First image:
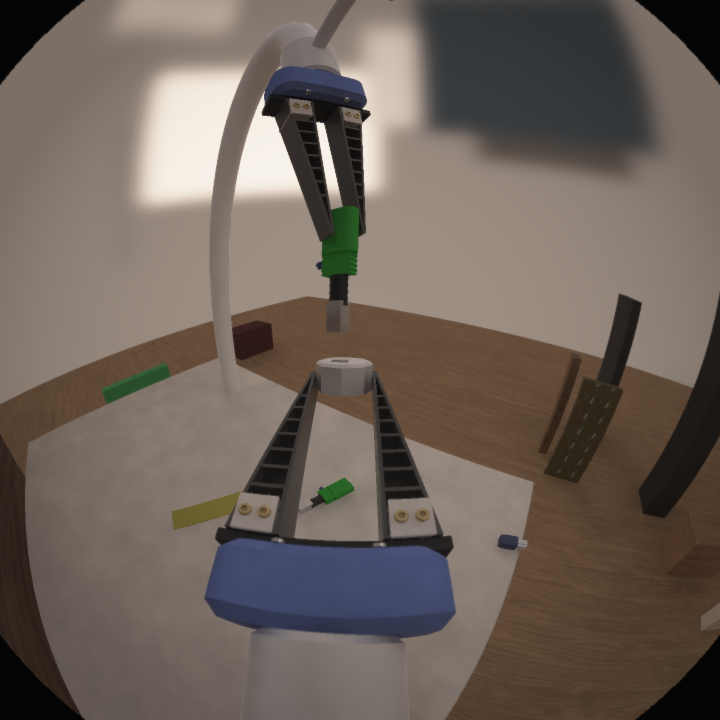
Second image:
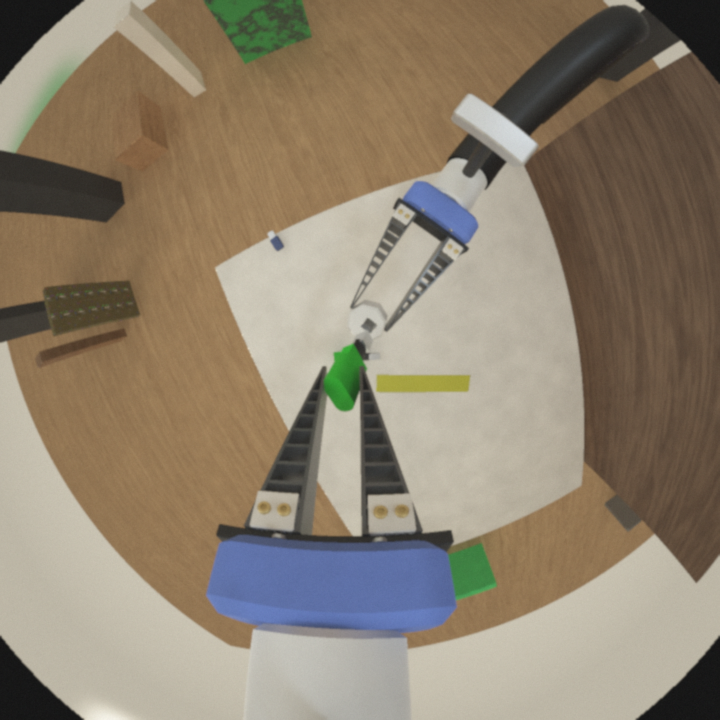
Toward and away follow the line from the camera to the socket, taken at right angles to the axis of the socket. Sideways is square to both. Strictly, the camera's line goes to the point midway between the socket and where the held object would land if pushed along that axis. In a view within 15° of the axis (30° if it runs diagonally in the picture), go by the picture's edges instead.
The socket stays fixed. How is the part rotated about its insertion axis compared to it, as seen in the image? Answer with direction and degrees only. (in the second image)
clockwise 27 degrees
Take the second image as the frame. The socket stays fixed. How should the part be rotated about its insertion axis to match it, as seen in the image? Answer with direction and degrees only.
counterclockwise 27 degrees
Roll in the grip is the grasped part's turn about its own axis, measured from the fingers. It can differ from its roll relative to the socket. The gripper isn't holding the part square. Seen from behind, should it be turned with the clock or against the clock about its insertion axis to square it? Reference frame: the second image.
It should be turned with the clock.
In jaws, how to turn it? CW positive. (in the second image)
+28°
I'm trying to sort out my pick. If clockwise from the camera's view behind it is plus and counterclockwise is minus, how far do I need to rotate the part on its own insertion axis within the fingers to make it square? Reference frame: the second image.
28°
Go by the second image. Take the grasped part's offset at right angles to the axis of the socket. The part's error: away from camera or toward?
Away from the camera.
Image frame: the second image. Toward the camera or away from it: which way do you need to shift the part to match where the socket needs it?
Toward
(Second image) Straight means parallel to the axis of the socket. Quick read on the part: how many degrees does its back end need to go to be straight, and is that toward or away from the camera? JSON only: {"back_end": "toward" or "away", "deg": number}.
{"back_end": "toward", "deg": 3}
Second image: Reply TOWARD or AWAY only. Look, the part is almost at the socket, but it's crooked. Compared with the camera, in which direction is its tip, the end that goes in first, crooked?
TOWARD
